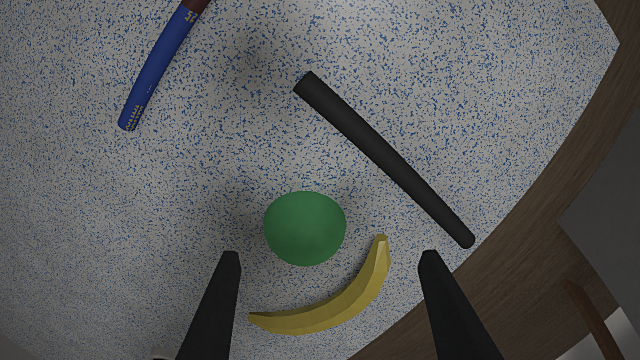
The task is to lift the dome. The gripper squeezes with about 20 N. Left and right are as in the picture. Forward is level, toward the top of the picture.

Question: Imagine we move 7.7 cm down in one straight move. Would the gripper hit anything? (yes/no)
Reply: no

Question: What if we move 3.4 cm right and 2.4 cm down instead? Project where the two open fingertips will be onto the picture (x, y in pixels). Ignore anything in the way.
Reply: (314, 226) and (464, 223)

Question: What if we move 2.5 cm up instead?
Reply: (229, 307) and (435, 303)
